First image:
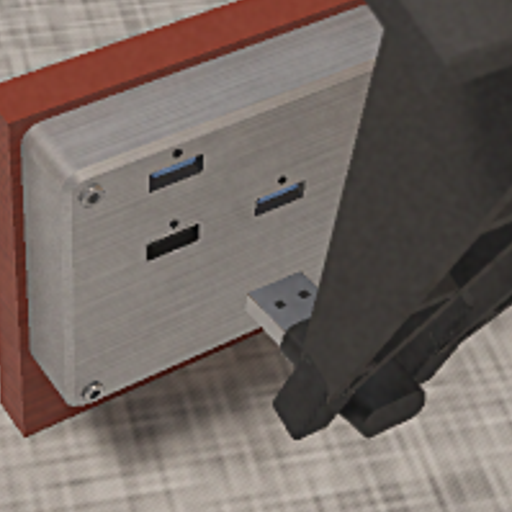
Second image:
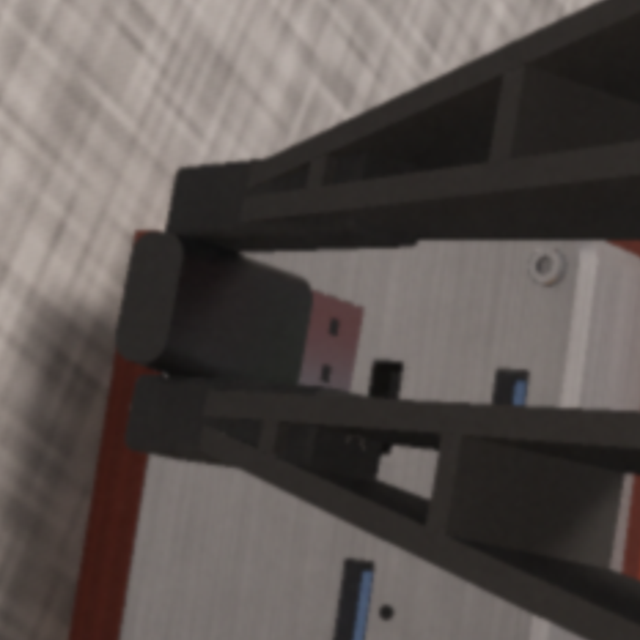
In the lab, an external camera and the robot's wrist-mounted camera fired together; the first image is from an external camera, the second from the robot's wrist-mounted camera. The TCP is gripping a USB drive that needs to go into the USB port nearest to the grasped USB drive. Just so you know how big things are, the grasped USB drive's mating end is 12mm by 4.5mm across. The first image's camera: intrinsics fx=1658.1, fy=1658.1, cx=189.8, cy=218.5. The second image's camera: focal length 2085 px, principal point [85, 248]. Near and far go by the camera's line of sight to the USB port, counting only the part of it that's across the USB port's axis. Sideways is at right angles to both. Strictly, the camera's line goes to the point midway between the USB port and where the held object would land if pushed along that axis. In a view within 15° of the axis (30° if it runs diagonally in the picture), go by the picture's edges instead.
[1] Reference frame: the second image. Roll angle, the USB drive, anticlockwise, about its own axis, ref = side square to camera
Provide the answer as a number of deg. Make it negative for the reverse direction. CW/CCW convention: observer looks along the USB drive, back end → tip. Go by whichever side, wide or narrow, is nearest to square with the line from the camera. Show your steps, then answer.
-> Across its tip, its midline runs from [331, 409] to [349, 305]
Square to the camera, that would run from [324, 407] to [356, 306]
So it's rolled about 9° anticlockwise
Answer: 9
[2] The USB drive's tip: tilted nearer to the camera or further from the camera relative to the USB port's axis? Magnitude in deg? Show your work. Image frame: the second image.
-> If it were straight, the USB drive would be seen about 37° from end-on
It's seen about 34° from end-on
Its back end leans 37 - 34 = 3° nearer to the camera, so its tip points further from the camera
Answer: Further, 3°
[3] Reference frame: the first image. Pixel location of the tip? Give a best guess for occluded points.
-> [272, 290]
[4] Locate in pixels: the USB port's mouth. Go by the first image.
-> [176, 173]
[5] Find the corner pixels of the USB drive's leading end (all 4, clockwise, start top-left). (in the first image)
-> [246, 292], [300, 270], [298, 288], [244, 310]
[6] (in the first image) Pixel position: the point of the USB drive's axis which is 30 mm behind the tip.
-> [373, 392]
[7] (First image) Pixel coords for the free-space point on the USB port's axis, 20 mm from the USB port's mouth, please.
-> [232, 235]
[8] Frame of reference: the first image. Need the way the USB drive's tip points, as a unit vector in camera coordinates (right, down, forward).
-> [-0.54, -0.55, 0.63]
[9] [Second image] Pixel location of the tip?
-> [340, 357]
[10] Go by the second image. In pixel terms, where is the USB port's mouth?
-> [506, 417]
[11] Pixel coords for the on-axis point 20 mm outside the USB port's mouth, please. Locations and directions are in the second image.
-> [418, 390]
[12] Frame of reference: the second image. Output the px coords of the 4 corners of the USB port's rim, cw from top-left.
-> [495, 367], [530, 369], [517, 468], [482, 465]
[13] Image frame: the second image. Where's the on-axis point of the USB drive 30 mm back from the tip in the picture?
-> [183, 307]
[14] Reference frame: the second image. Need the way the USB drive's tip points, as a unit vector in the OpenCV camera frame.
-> [0.63, 0.21, 0.75]
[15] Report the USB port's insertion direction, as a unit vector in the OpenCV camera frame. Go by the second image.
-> [0.66, 0.22, 0.72]
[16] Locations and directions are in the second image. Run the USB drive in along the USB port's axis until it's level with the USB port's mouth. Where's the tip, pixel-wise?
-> [503, 408]
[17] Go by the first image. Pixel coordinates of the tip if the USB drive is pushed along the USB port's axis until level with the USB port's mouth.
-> [171, 177]
